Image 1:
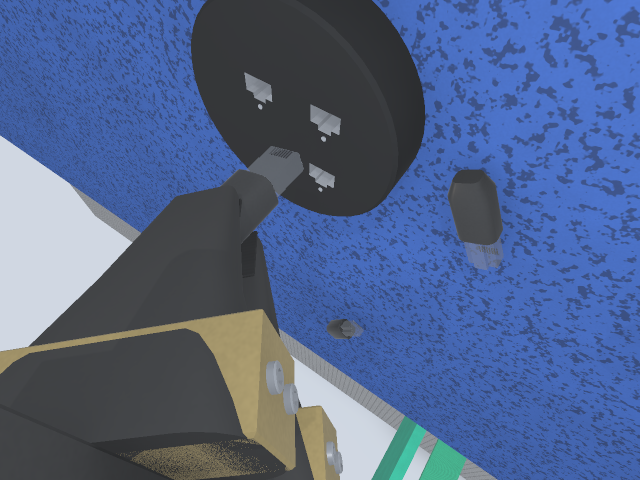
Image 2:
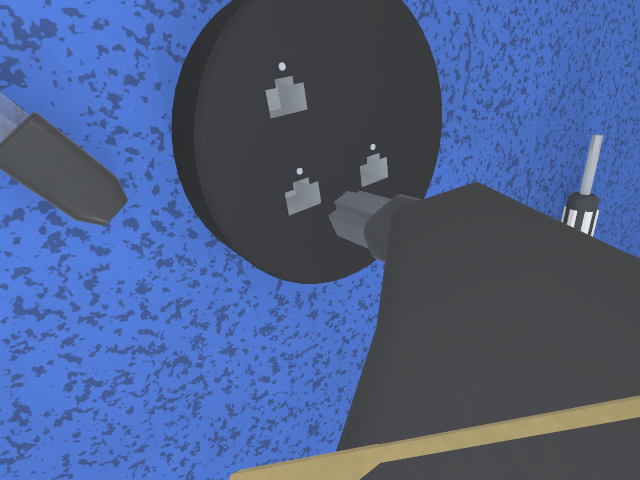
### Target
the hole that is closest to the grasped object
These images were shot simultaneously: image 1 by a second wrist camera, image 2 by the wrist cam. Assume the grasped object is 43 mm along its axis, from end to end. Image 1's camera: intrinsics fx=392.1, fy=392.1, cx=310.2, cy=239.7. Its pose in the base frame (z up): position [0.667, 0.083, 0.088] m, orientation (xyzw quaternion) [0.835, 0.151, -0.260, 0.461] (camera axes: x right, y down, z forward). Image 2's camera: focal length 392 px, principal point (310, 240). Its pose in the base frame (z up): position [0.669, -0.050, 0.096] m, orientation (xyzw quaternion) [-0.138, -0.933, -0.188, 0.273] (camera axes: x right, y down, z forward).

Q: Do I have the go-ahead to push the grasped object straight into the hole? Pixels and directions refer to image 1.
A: Not yet. Turn the grasped object 17.5 deg clockwise, as seen from its tail end. Then push it straight in.
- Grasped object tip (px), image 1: (288, 157)
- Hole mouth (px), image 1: (325, 119)
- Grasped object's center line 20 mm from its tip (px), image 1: (248, 197)
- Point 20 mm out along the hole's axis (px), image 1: (290, 154)
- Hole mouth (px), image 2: (303, 198)
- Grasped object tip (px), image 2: (347, 212)
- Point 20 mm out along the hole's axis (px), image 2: (344, 212)
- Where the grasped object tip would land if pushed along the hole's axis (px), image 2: (303, 197)
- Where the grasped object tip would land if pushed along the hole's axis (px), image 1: (324, 120)
